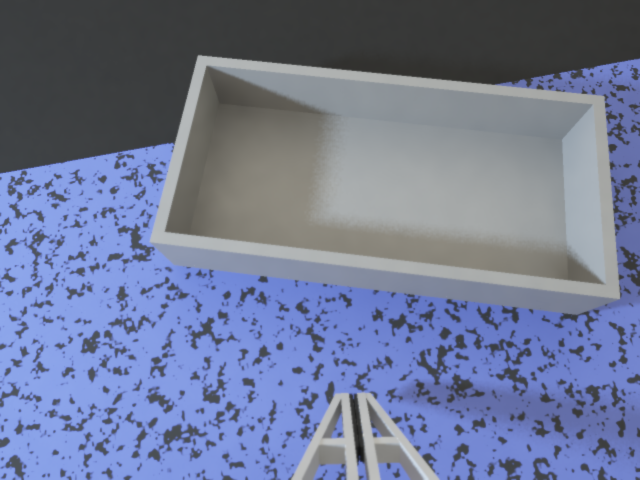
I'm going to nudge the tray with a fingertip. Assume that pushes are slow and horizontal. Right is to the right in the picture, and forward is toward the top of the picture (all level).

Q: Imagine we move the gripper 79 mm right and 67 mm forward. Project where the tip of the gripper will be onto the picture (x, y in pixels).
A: (565, 204)

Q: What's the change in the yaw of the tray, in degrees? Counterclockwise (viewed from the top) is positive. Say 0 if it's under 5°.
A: 23

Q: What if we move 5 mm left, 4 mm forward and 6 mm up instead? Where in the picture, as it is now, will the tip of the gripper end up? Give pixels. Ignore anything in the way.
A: (337, 387)

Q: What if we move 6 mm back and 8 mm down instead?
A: (352, 419)
